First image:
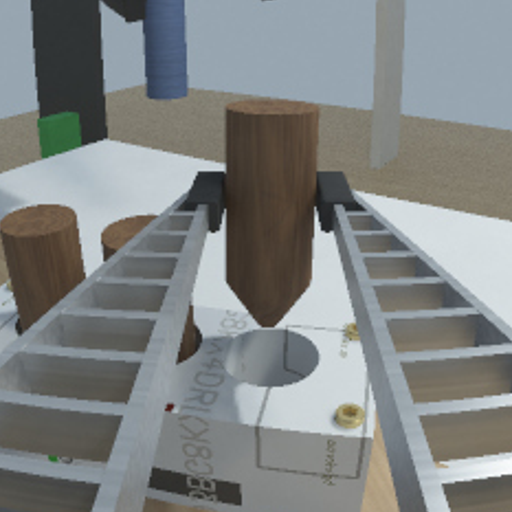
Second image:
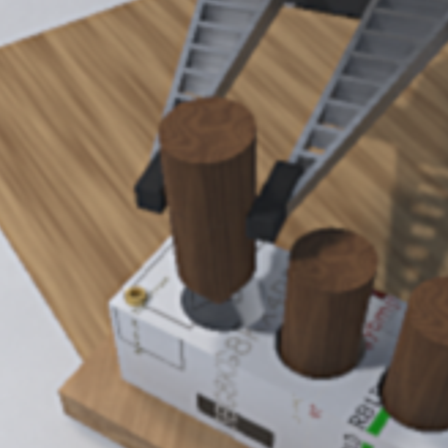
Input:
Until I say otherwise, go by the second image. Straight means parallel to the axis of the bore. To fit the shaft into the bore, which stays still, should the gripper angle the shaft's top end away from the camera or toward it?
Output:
Angle the top end 2 degrees away from the camera.
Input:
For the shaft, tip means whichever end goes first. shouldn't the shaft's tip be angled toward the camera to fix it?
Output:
yes
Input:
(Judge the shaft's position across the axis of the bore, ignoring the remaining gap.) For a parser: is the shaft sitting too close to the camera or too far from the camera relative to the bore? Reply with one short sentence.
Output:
It is too close to the camera.
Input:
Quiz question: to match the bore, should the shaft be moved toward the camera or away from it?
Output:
Away from it
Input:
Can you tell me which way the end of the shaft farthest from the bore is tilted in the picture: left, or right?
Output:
Left
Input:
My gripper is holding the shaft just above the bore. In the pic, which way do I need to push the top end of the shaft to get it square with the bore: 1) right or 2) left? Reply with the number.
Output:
1
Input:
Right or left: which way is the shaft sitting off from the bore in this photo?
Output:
left
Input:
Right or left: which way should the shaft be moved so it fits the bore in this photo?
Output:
right
